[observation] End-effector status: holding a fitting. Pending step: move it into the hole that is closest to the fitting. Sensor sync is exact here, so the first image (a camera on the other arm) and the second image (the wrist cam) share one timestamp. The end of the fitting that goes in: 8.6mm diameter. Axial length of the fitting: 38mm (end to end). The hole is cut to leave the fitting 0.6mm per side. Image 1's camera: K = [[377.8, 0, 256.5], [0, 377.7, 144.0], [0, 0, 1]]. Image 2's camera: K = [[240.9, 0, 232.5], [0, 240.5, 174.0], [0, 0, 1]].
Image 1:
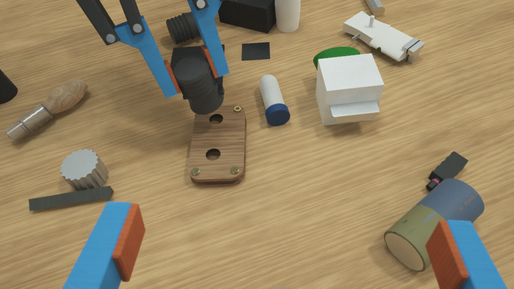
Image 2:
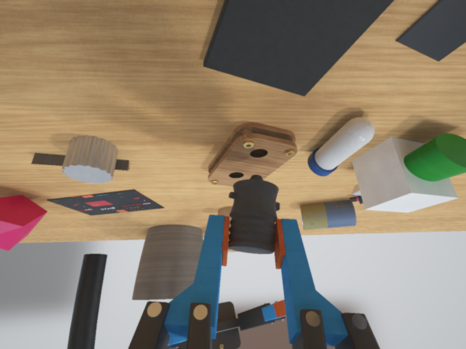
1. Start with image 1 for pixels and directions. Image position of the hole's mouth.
[216, 119]

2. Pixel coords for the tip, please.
[209, 106]

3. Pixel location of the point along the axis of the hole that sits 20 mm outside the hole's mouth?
[211, 99]

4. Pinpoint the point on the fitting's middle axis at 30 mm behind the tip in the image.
[194, 76]

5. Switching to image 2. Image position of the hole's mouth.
[258, 153]

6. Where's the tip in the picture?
[256, 176]

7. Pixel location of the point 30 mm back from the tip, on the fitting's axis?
[251, 233]

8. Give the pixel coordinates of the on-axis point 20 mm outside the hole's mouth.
[261, 187]

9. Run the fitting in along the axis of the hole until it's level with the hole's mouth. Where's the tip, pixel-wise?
[254, 153]

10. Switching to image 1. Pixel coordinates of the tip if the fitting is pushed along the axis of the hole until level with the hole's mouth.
[213, 120]

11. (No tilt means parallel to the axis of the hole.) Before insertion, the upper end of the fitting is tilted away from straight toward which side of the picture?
Left

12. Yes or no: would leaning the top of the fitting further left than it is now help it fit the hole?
no

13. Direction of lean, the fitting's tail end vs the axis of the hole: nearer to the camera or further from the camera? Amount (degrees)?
Nearer, 1.2°

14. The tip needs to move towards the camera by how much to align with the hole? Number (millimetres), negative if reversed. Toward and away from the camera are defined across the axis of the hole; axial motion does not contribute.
0
